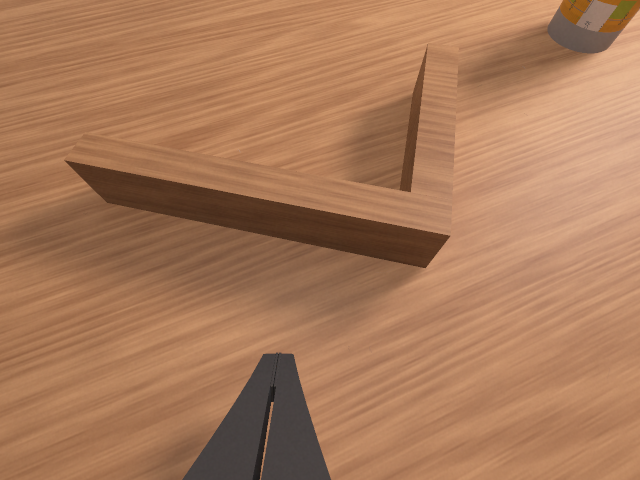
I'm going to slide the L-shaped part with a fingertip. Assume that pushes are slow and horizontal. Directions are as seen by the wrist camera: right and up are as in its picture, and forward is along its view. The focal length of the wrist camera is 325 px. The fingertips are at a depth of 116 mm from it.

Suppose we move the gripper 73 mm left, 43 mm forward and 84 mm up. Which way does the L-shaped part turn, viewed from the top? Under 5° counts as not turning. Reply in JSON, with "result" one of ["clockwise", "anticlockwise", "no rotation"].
{"result": "clockwise"}
